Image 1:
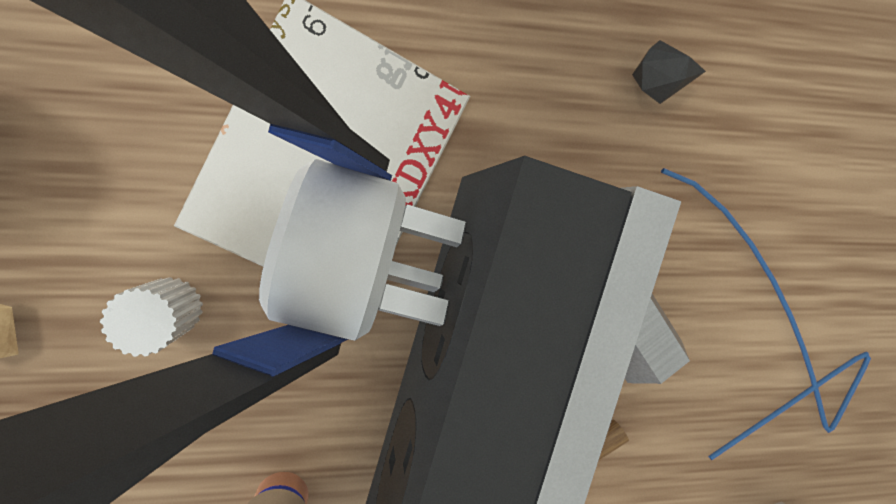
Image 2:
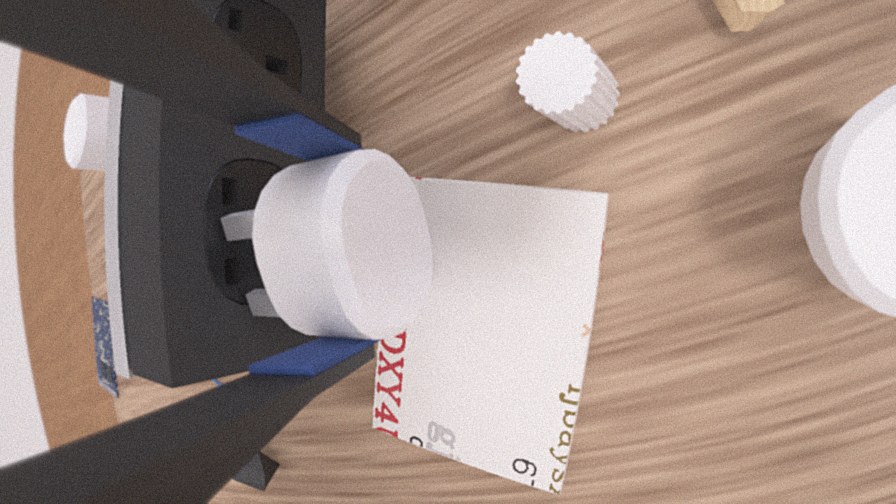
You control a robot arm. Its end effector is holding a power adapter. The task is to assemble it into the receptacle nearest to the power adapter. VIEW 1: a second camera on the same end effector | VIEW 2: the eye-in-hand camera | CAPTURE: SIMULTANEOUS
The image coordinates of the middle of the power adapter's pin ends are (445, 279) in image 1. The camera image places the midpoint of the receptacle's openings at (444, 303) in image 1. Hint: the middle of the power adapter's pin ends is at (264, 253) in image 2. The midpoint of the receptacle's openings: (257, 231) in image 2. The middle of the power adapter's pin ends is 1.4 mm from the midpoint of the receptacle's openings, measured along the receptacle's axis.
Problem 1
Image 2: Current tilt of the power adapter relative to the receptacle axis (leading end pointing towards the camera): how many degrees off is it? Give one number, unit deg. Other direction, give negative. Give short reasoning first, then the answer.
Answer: If it were straight, the power adapter would be seen about 38° from end-on
It's seen about 39° from end-on
Its back end leans 39 - 38 = 1° away from the camera, so its leading end points towards the camera
=> 1

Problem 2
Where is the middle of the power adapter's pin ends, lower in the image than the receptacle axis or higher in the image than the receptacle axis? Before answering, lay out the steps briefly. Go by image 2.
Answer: Leading end at (264, 253), receptacle at (257, 231)
Gap along the axis ≈ 1.4 mm
Pushed straight in, it lands at (262, 253)
Its miss has a component of 22.3 px down in the image
Scale that way ≈ 3.49 px/mm
Offset = 22.3 / 3.49 = 6.4 mm
=> Lower

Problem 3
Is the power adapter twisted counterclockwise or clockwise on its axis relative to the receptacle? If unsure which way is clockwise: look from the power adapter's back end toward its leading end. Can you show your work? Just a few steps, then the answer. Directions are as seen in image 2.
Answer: Across its leading end, its midline runs from (250, 206) to (279, 298)
Matched to the receptacle, that would run from (262, 203) to (268, 302)
So it's rolled about 19° counterclockwise
=> Counterclockwise

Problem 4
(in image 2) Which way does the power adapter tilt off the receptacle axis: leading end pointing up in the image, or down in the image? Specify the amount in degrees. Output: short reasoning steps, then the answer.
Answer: Leading end at (264, 253)
30 mm back along its center line: (341, 247)
If it were straight, that would be at (339, 247)
The difference has a component of 0.5 px up in the image
At about 4.05 px/mm, that's 0.5 / 4.05 = 0.1 mm
Its back end leans asin(0.1 / 30) = 0° that way
=> 0°

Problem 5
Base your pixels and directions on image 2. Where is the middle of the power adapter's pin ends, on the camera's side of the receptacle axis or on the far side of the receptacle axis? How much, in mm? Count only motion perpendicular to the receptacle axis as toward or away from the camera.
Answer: Far side, 0.9 mm
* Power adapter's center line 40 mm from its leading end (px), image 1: (305, 241)
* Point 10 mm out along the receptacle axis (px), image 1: (411, 294)
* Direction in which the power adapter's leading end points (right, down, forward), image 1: [0.95, 0.27, 0.16]
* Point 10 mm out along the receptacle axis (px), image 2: (279, 228)
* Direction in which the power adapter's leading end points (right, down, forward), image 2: [-0.86, 0.05, 0.50]
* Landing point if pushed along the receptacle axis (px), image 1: (450, 281)

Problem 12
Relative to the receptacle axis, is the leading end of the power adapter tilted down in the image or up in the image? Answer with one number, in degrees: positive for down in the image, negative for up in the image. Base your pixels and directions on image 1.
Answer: 0

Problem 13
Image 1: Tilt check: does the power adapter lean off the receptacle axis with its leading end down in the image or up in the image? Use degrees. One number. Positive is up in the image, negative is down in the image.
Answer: 0
